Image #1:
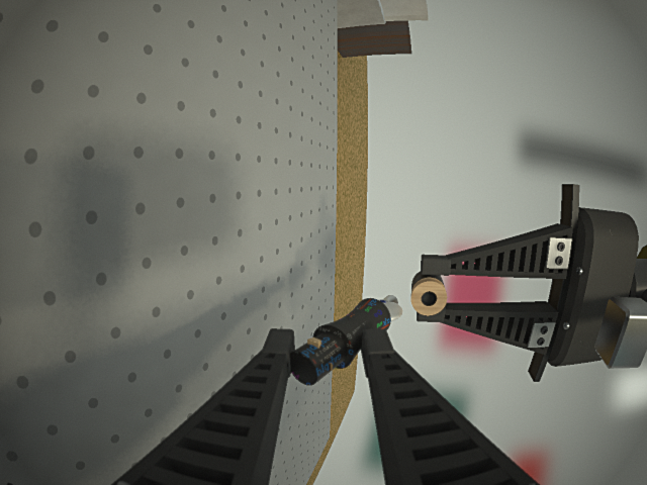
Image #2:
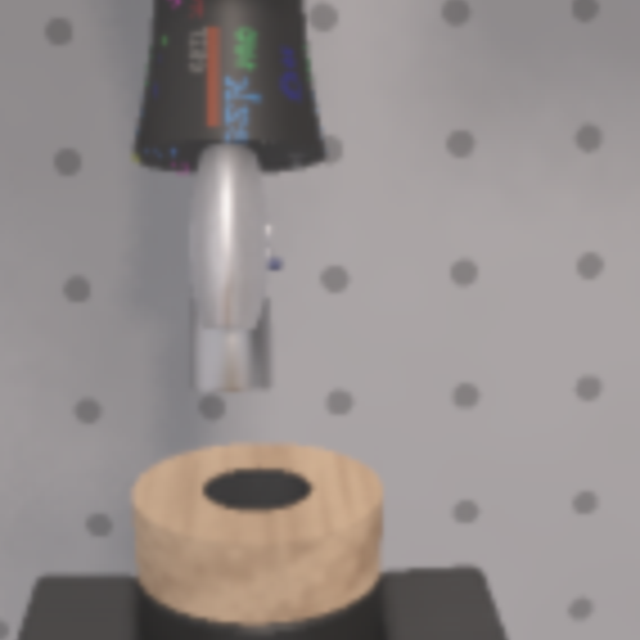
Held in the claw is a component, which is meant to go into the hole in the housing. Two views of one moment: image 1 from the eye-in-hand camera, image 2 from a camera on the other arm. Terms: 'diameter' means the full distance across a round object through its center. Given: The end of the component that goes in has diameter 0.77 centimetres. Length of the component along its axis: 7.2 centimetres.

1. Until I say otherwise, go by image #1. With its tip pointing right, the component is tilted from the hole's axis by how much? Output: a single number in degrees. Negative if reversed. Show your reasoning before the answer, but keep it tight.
Tip at (391, 301)
50 mm back along its center line: (338, 342)
If it were straight, that would be at (379, 352)
The difference has a component of 41.9 px left
At about 2.62 px/mm, that's 41.9 / 2.62 = 16.0 mm
Its back end leans asin(16.0 / 50) = 19° that way, so its tip points right
Answer: 19

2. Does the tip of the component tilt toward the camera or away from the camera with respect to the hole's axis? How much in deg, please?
away, 1 degree

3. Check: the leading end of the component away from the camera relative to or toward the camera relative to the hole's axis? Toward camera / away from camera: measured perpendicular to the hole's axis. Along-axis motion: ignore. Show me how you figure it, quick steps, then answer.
Image #1: tip at (391, 301), hole at (429, 298)
Image #2: tip at (230, 390), hole at (257, 488)
Let g be the gap along the axis, d the offset away from image #1's camera, and s the offset to the right in image #1
s ≈ -20.0 mm
In image #1 it looks -1.3 mm out along the axis: 0.38 g + 0.91 d + 0.17 s = -1.3
In image #2 it looks 9.2 mm out along the axis: 0.92 g - 0.01 d - 0.4 s = 9.2
Solving: g = 1.3 mm, d = 1.8 mm
Answer: away

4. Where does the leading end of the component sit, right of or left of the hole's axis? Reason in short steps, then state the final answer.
Tip at (391, 301), hole at (429, 298)
Gap along the axis ≈ 1.3 mm
Pushed straight in, it lands at (391, 300)
Its miss has a component of 37.1 px left
Scale that way ≈ 1.86 px/mm
Offset = 37.1 / 1.86 = 19.9 mm
Answer: left
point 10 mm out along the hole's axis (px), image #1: (429, 306)
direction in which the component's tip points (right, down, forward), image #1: [0.60, -0.15, 0.78]
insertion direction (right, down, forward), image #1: [0.32, -0.18, 0.93]
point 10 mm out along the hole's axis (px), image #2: (254, 367)
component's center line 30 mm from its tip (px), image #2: (228, 77)
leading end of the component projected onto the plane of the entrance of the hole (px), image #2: (231, 404)
